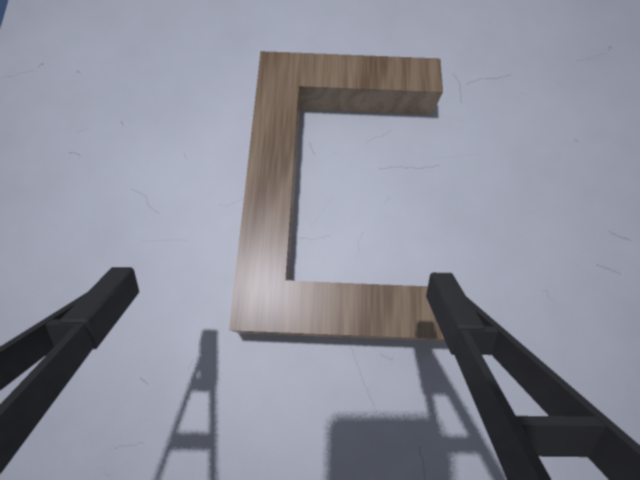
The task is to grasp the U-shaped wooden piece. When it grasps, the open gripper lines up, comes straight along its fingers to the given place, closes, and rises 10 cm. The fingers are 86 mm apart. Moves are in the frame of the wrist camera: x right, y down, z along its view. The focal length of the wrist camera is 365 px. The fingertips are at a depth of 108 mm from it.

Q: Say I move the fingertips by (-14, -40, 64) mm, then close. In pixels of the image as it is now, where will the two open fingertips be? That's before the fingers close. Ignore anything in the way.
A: (176, 180) and (358, 183)

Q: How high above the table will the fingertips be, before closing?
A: 15 mm

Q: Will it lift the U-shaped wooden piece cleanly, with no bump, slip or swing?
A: Yes.

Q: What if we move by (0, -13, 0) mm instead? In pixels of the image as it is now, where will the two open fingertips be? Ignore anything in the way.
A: (137, 235) and (427, 240)

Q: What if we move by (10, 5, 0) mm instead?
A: (170, 296) and (459, 301)
